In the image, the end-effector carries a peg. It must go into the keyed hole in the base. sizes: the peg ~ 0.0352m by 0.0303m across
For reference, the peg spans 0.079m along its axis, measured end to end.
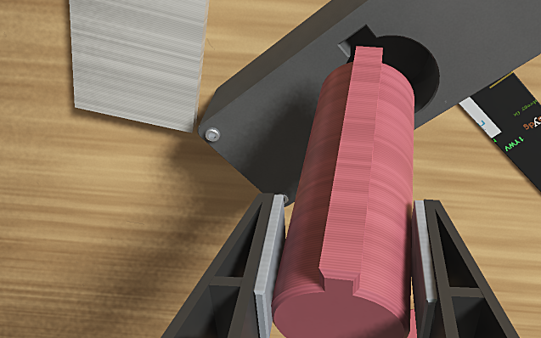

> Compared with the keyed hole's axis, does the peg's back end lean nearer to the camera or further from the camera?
further
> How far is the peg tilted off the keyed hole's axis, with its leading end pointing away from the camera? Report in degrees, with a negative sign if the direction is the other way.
-8
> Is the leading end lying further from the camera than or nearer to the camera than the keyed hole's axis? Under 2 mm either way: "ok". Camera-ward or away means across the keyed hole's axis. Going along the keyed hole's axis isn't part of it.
nearer
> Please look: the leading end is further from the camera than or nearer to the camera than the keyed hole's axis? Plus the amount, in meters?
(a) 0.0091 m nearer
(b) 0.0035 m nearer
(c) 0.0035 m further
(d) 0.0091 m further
b
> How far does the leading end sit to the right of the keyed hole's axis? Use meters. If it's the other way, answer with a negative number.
-0.0079
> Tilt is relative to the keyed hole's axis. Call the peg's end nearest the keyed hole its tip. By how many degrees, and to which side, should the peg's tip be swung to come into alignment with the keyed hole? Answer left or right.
5 degrees, left
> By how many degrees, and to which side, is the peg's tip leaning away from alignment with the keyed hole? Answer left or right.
5 degrees, right
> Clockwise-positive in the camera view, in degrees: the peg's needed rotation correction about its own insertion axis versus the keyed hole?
-39°
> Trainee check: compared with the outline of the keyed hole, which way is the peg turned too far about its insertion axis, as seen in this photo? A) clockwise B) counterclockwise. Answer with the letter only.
A
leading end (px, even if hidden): x=367, y=97
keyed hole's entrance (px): x=389, y=81
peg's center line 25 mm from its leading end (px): x=360, y=151
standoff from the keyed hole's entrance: 0.0169 m
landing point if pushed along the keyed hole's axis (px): x=366, y=73
